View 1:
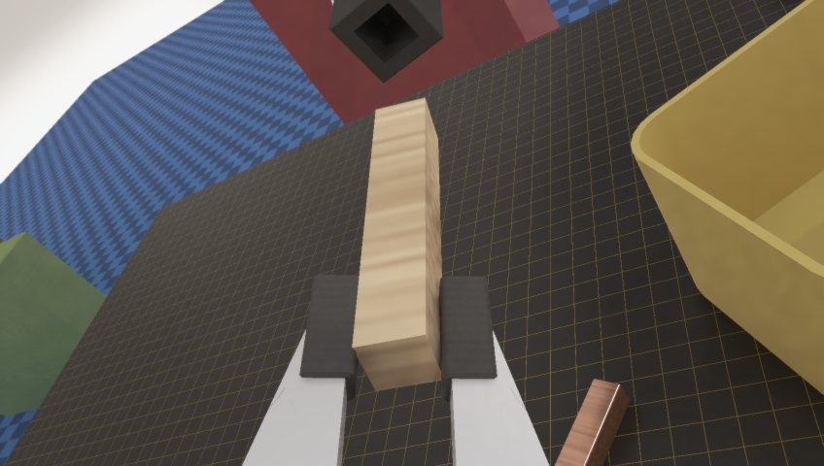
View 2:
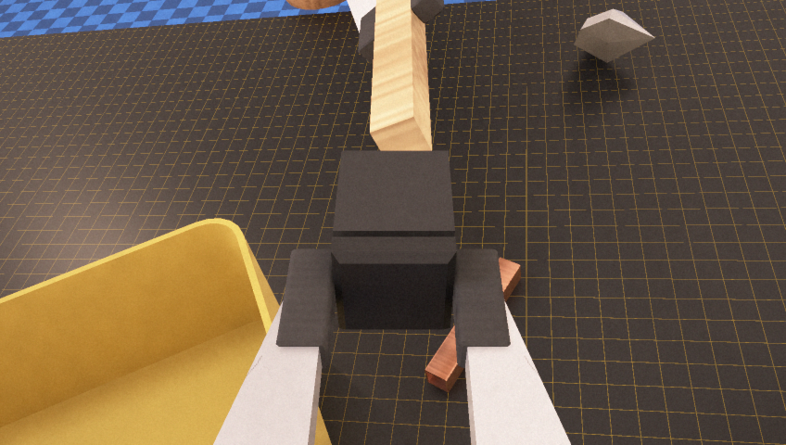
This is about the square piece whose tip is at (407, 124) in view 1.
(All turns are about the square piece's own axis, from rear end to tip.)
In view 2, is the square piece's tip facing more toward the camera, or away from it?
toward
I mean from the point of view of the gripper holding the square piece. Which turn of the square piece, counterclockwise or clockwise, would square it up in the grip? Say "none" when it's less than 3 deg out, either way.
clockwise
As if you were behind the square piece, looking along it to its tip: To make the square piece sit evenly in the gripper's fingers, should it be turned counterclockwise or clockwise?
clockwise
